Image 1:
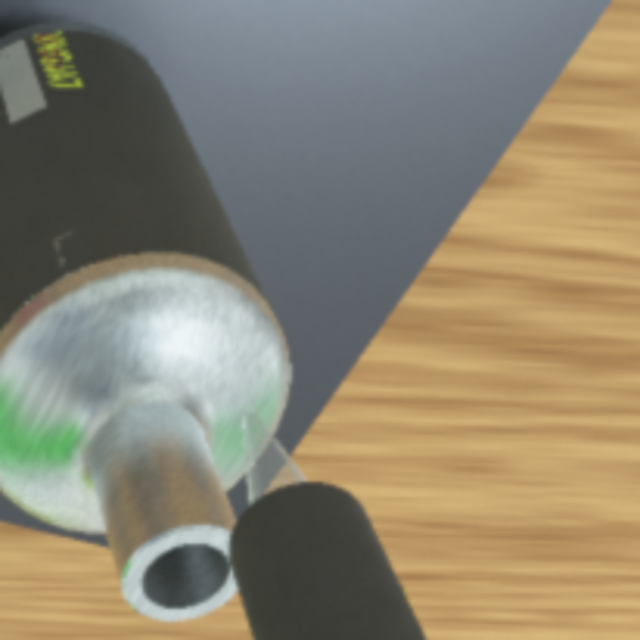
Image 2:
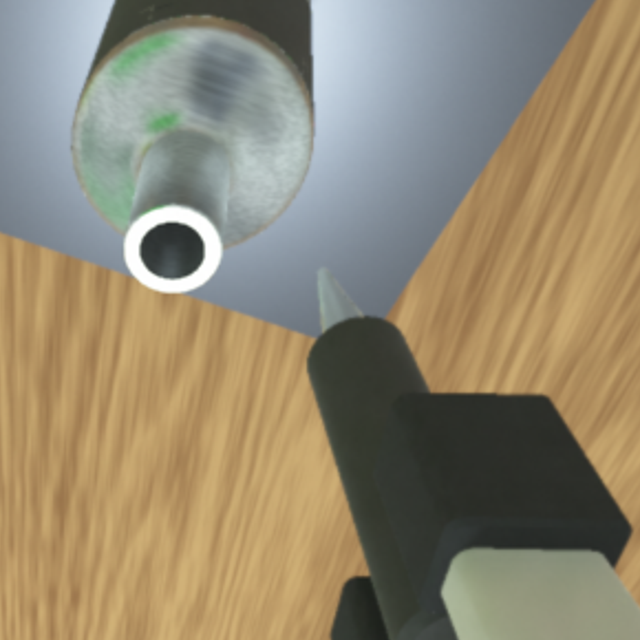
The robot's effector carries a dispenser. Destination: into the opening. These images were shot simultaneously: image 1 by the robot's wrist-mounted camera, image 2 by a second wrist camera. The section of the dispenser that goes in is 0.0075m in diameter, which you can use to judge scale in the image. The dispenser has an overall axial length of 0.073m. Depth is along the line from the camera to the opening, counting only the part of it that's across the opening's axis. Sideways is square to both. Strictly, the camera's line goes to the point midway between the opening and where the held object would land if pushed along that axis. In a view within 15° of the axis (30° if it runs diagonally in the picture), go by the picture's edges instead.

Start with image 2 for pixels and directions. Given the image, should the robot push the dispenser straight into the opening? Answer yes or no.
No. Tilt the dispenser's rear end 8° to the left and 5° away from the viewer, pivoting on its tip. Shift the dispenser 0.0217 m to the left and 0.0029 m toward the viewer. Then guide it straight in.

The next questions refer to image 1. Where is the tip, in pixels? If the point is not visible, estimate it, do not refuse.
(249, 418)

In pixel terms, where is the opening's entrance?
(185, 576)

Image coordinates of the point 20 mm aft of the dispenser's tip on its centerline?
(288, 518)

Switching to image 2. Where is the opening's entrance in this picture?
(172, 251)

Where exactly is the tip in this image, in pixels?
(322, 272)

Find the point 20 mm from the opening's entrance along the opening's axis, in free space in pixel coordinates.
(159, 330)

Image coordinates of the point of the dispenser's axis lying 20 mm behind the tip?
(350, 342)

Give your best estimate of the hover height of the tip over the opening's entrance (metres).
0.0003

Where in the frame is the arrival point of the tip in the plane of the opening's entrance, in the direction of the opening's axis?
(322, 271)

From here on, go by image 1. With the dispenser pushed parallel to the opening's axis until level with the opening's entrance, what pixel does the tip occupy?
(249, 417)
